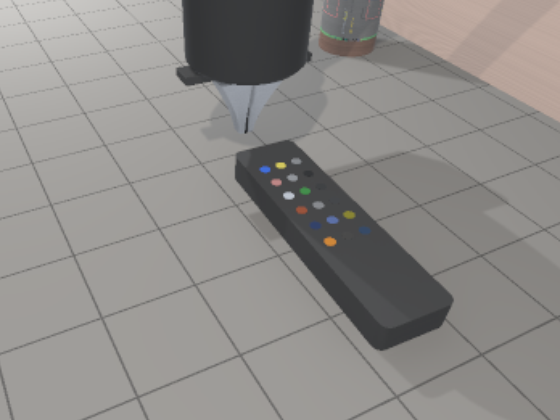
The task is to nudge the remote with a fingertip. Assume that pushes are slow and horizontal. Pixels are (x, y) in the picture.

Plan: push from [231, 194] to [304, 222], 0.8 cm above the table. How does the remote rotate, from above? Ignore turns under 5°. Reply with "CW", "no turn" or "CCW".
CW
